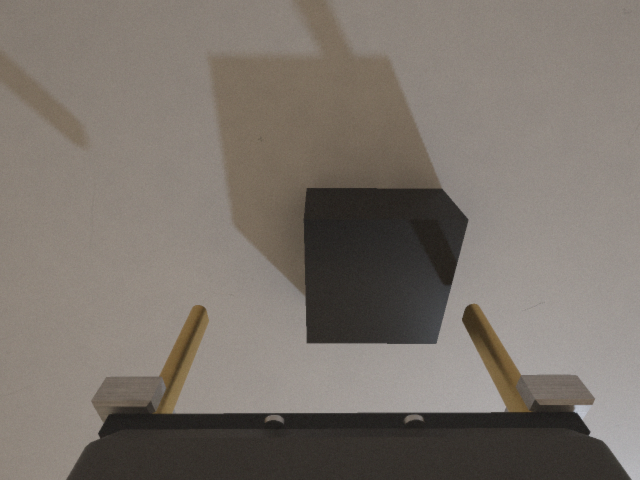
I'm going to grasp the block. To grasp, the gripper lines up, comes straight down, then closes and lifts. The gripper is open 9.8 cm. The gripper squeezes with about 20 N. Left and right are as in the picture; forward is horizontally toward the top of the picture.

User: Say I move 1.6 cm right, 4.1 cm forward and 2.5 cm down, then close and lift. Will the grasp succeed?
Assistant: No

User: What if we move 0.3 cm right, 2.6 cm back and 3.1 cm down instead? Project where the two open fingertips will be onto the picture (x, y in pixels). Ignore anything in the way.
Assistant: (241, 311) and (435, 310)
